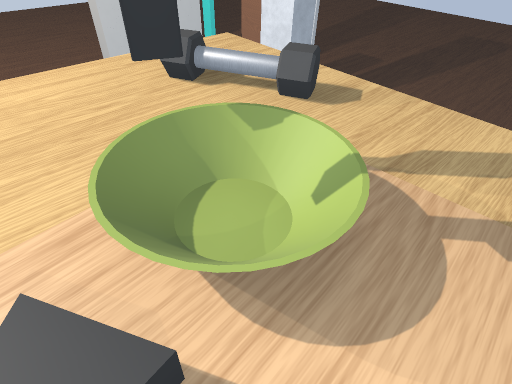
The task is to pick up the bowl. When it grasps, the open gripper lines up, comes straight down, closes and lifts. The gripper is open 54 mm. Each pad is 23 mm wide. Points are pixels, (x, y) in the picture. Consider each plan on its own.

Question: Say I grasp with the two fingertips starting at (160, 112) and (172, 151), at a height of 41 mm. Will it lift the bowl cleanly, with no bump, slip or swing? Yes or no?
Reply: No

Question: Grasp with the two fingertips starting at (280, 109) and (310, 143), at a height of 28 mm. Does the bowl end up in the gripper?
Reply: No

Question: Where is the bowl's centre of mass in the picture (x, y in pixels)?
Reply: (233, 196)
